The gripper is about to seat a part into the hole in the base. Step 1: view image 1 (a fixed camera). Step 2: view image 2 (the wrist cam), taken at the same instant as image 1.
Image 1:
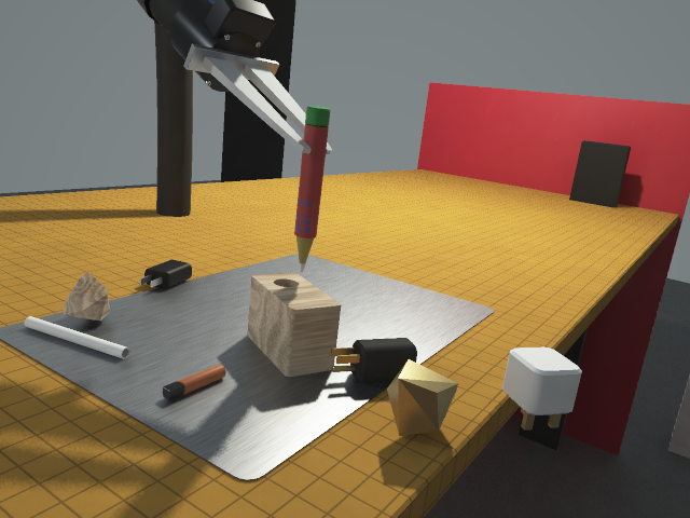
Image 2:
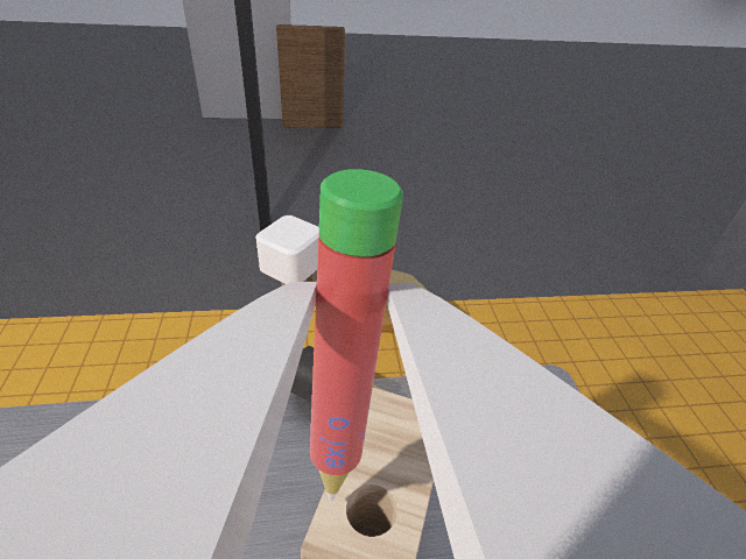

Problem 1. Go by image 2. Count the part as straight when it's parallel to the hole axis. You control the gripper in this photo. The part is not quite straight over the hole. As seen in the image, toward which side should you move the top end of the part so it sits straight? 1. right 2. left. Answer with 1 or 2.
2
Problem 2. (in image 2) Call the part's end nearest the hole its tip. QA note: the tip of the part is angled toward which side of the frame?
Left
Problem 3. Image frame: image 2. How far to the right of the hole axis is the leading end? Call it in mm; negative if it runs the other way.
-16.5
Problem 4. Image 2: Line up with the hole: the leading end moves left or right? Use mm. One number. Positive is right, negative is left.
16.5
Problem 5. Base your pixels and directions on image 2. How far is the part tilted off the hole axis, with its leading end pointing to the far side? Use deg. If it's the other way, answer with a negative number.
-3
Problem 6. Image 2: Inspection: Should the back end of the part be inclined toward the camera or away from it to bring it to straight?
The back end should be inclined 3° toward the camera.
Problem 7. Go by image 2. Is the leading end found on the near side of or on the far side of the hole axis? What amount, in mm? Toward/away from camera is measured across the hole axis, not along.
0.0 mm
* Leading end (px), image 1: (301, 271)
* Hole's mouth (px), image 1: (286, 283)
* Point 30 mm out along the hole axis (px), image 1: (289, 248)
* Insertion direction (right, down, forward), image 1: [-0.11, 0.96, 0.26]
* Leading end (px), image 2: (331, 498)
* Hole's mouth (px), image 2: (371, 509)
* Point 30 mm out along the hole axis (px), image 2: (376, 473)
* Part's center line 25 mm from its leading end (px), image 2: (334, 463)
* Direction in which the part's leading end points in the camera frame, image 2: [-0.10, 0.79, 0.60]
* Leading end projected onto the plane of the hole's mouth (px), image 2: (331, 506)
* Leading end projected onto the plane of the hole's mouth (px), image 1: (300, 280)
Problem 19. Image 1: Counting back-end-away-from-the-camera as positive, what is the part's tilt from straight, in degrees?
-4 degrees
